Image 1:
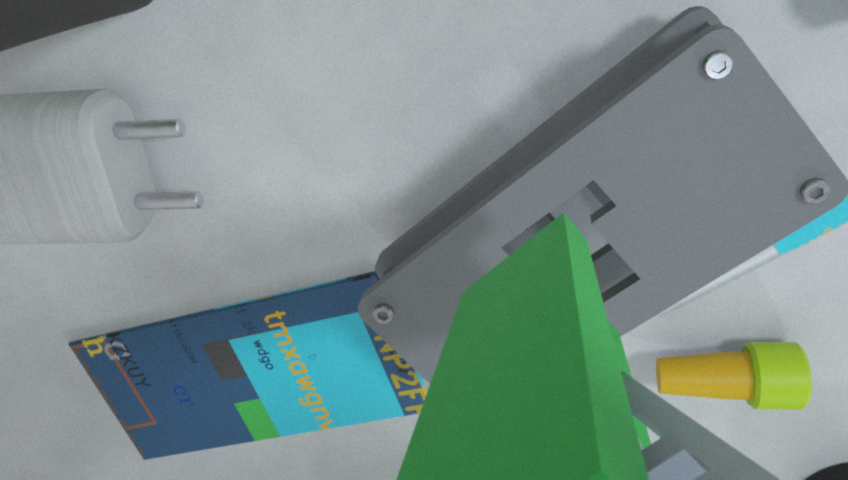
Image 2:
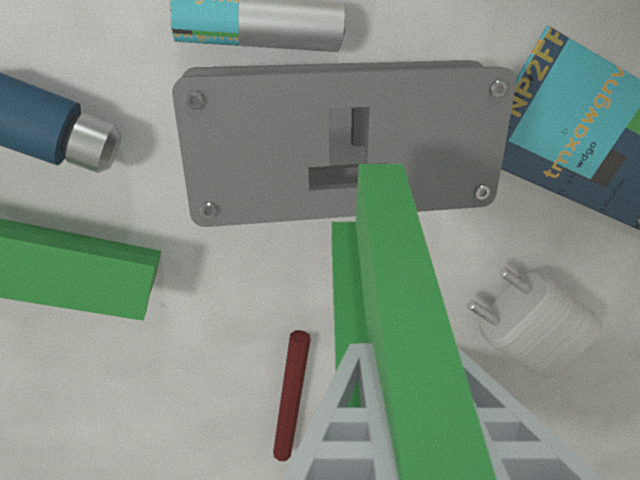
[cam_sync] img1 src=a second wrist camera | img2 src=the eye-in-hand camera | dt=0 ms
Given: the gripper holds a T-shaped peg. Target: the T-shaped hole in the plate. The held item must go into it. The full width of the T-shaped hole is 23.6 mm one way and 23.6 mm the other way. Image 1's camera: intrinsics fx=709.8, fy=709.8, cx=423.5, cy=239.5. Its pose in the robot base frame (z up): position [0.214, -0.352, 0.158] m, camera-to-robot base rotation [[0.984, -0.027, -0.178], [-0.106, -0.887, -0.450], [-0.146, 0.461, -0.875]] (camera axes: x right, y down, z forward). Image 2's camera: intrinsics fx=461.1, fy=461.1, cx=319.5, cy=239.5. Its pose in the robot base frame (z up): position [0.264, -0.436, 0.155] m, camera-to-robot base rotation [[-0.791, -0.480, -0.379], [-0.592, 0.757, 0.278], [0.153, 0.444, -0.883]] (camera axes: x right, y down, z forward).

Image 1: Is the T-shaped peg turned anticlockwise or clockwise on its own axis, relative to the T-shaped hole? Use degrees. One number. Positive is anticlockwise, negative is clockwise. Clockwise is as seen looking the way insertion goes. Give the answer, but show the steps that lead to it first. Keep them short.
Across its tip, its midline runs from [503, 339] to [606, 262]
Matched to the T-shaped hole, that would run from [503, 339] to [606, 262]
So it's rolled about 0°
Final answer: 0
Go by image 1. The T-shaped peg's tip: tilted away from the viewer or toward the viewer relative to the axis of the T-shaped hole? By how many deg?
Away, 14°
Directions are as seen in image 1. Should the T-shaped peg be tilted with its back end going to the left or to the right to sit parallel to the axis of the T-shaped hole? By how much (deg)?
Left, 1°
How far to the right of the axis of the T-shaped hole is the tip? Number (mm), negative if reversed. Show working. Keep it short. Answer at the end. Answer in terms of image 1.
Tip at [553, 302], T-shaped hole at [582, 255]
Gap along the axis ≈ 24.7 mm
Pushed straight in, it lands at [552, 236]
Its miss has a component of 29.1 px to the left
Scale that way ≈ 5.0 px/mm
Offset = 29.1 / 5.0 = 5.8 mm
Final answer: -5.8
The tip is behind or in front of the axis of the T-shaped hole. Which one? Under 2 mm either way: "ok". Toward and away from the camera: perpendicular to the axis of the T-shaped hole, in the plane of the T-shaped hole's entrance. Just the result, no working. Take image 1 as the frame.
In front
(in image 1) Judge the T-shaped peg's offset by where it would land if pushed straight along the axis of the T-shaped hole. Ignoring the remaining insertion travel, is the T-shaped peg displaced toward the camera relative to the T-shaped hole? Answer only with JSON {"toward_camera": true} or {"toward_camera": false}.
{"toward_camera": true}
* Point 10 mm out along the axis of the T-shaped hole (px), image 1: [585, 280]
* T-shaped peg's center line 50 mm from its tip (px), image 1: [561, 452]
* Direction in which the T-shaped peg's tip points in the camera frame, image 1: [0.16, -0.23, 0.96]
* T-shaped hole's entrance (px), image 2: [348, 149]
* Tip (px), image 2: [377, 204]
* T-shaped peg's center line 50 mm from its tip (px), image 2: [407, 374]
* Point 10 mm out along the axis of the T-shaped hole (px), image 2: [356, 159]
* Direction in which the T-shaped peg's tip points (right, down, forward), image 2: [0.00, -0.61, 0.79]
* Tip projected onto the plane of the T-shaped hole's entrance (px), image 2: [355, 172]
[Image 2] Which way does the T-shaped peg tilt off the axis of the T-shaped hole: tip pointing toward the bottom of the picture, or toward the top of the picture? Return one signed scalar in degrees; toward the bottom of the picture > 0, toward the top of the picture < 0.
-11
